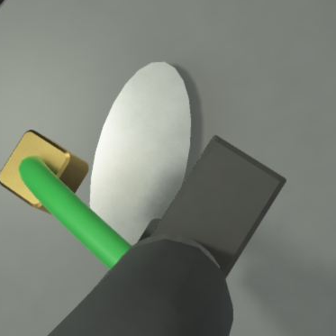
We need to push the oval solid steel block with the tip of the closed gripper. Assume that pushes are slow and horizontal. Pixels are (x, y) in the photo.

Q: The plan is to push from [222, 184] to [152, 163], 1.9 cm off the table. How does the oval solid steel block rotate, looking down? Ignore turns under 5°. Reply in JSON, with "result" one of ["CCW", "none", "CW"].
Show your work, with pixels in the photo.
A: In the photo, it goes mostly left.
The center of mass is at [141, 162].
The push's line passes through the center of mass.
Pushing left, through the center of mass, slides it with almost no turn.
Answer: {"result": "none"}
